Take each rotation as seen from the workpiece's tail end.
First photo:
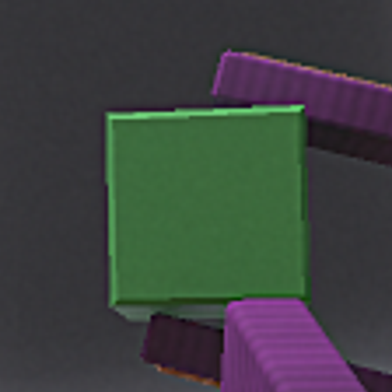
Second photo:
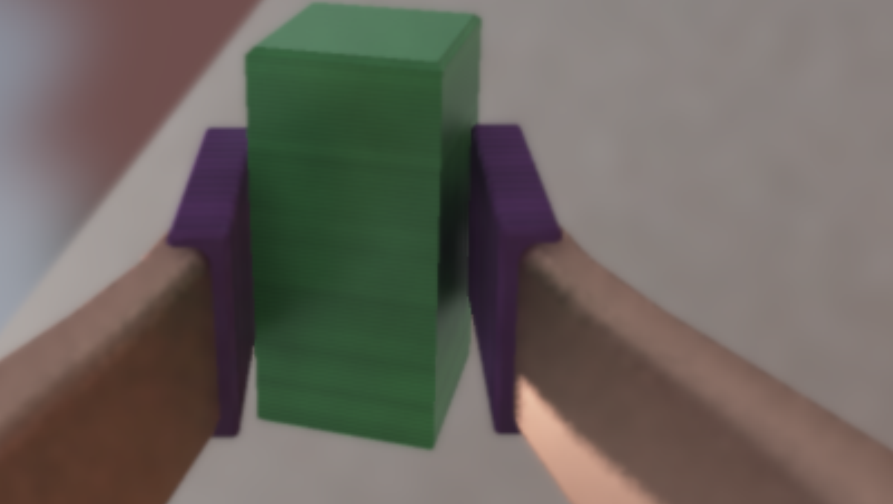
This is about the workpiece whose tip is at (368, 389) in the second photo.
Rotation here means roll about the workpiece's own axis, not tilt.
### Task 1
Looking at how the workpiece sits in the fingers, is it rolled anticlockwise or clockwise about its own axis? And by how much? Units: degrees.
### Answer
16.4° clockwise
